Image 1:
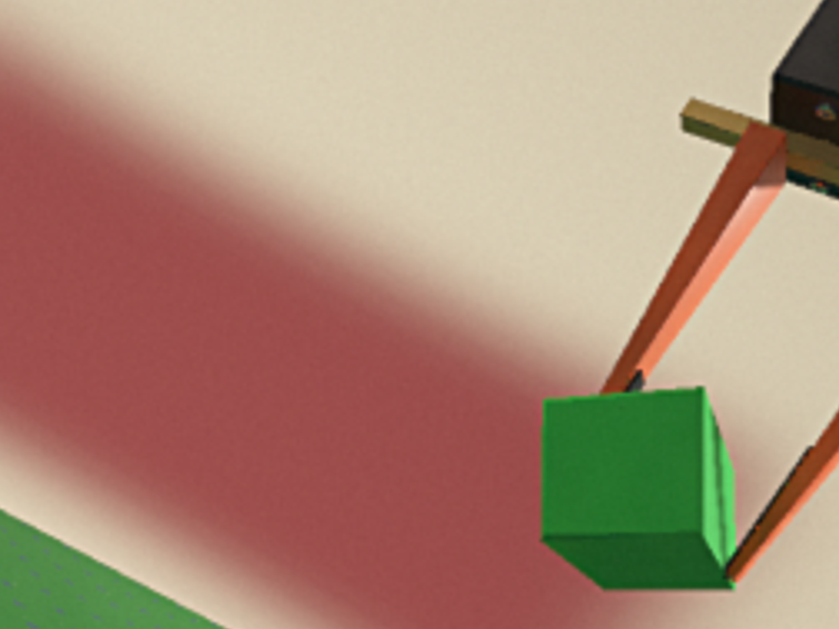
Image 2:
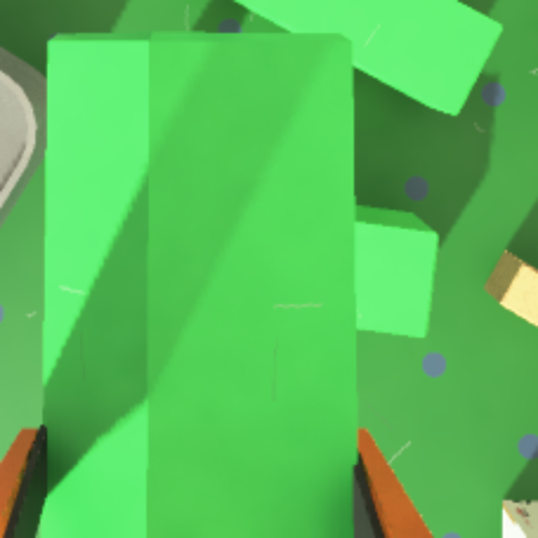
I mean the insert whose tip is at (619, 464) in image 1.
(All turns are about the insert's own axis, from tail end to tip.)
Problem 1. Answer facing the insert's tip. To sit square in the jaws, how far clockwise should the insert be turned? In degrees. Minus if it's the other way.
31
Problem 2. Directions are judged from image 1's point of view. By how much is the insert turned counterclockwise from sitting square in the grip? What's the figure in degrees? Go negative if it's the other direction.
31
